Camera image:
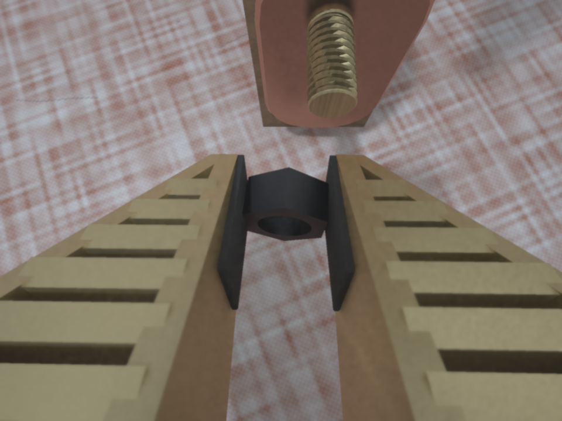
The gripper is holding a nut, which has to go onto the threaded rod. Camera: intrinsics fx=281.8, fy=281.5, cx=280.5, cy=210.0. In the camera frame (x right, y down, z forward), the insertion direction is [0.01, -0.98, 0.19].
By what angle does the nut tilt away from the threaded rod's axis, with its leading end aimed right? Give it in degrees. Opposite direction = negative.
4
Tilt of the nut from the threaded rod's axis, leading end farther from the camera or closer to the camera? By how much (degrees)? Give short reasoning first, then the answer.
If it were straight, the nut would be seen about 75° from end-on
It's seen about 62° from end-on
Its back end leans 75 - 62 = 13° closer to the camera, so its leading end points farther from the camera
Final answer: 13° farther
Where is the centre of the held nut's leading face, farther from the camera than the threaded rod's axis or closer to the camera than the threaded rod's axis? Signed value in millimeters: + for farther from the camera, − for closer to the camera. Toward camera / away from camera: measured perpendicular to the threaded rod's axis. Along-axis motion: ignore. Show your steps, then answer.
Leading end at x=288, y=189, threaded rod at x=332, y=106
Gap along the axis ≈ 12.0 mm
Pushed straight on, it lands at x=288, y=124
Its miss has a component of 16.6 px farther from the camera
Scale that way ≈ 3.09 px/mm
Offset = 16.6 / 3.09 = 5.4 mm
Final answer: 5.4
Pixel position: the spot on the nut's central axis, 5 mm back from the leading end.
x=285, y=216
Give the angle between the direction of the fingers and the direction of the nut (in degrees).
17
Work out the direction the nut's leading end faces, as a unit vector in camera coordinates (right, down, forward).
[0.10, -0.91, 0.41]
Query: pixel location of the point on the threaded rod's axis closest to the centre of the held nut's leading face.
x=334, y=179
